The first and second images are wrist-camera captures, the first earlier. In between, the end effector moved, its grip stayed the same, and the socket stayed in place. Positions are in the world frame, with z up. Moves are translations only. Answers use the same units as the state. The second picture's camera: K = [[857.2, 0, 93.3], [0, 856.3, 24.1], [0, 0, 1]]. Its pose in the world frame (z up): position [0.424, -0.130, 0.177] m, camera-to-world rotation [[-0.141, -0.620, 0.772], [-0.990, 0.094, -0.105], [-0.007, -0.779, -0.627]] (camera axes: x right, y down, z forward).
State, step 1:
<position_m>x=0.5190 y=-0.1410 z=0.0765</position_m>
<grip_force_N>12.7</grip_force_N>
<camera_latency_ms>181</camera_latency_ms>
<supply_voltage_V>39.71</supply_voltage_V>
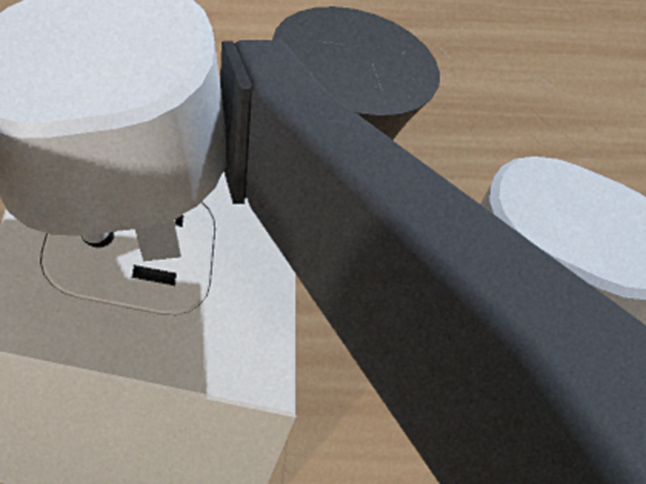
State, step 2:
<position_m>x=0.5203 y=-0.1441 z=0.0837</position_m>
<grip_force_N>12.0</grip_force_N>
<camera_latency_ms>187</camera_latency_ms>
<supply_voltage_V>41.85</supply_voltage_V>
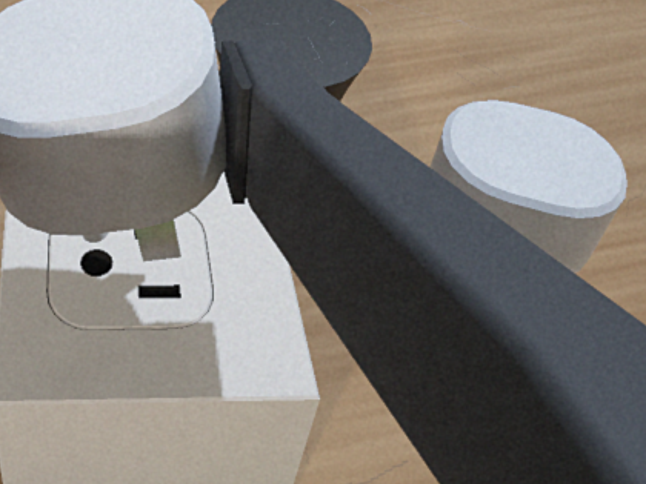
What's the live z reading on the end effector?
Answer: 0.0837

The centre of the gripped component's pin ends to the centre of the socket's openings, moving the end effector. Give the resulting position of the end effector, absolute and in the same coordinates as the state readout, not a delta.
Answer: x=0.5238 y=-0.1448 z=0.0695

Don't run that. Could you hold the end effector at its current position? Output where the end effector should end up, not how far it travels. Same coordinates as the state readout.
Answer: x=0.5203 y=-0.1441 z=0.0837

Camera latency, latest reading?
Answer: 187 ms
